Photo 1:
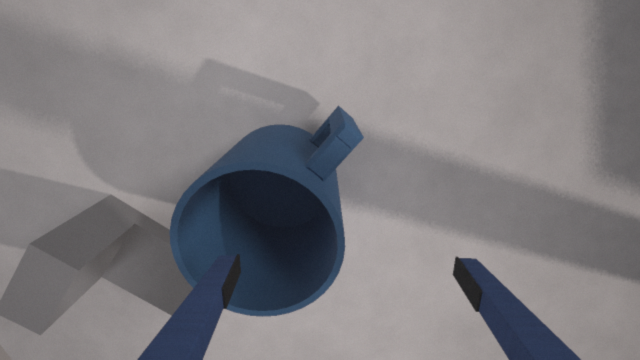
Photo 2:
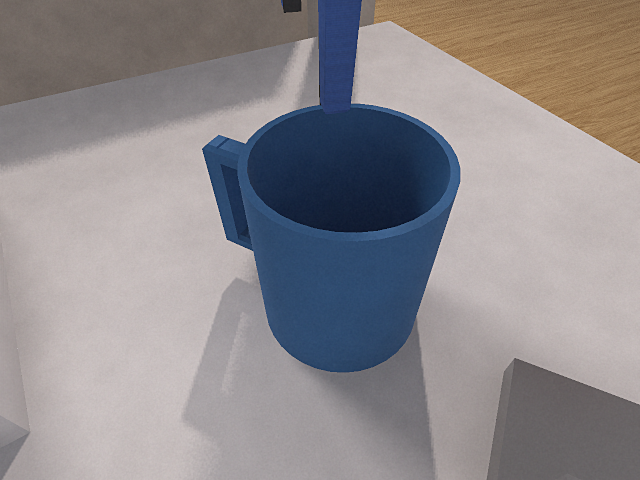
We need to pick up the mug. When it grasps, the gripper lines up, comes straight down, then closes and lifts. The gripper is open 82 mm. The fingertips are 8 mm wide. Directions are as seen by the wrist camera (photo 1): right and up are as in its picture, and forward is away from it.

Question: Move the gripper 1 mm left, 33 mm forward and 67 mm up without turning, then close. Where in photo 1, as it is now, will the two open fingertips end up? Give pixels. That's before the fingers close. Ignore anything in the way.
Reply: (254, 106) and (423, 108)

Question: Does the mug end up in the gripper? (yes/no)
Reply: no

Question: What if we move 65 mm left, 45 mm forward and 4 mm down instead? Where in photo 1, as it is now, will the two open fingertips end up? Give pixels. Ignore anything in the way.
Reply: (137, 248) and (294, 250)

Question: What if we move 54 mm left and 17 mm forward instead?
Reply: (125, 253) and (312, 255)

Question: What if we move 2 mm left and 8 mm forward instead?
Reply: (239, 258) and (441, 260)

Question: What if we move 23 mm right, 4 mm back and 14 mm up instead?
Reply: (298, 227) and (519, 229)

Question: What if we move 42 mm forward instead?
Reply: (260, 242) and (420, 243)

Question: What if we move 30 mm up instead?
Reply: (240, 184) and (453, 186)

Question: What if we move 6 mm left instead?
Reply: (223, 263) and (437, 265)

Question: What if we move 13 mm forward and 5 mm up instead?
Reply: (247, 244) and (441, 246)
